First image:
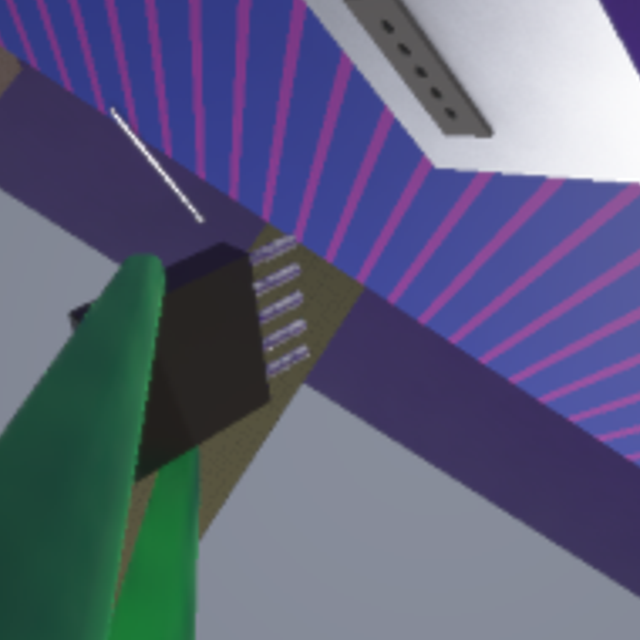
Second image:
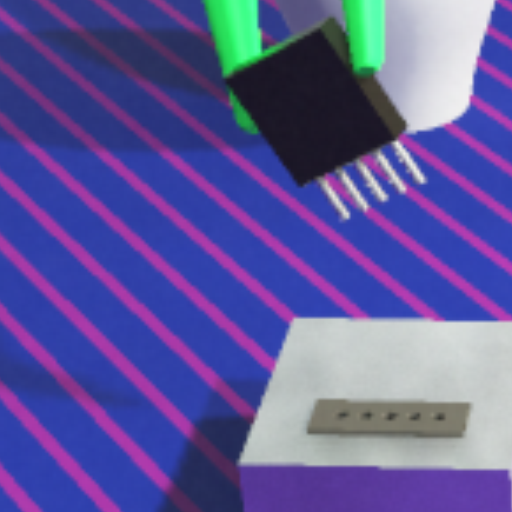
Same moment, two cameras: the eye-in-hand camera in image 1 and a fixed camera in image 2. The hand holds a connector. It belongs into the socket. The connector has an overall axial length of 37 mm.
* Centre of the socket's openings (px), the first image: (419, 71)
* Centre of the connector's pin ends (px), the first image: (299, 297)
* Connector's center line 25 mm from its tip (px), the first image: (170, 365)
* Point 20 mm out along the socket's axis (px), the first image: (358, 160)
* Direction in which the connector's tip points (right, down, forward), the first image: [0.65, -0.46, 0.60]
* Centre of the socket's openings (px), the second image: (389, 415)
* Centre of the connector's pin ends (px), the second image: (383, 200)
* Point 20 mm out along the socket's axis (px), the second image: (381, 331)
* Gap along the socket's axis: 46.5 mm
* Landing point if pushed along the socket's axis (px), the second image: (400, 401)
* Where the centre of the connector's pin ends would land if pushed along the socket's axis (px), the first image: (446, 77)

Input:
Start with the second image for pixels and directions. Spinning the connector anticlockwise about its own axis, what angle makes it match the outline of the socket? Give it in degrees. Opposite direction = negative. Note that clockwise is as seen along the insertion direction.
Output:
15

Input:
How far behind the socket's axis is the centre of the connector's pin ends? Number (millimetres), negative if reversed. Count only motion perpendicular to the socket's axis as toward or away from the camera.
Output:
5.4

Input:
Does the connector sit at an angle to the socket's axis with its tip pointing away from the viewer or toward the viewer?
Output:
Toward

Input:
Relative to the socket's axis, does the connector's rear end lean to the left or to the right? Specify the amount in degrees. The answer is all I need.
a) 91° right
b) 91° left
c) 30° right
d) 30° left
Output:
d

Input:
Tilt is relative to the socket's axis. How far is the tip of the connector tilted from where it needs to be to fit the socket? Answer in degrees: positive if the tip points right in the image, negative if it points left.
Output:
+30°

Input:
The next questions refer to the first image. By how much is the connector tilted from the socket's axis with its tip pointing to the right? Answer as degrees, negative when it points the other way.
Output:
23
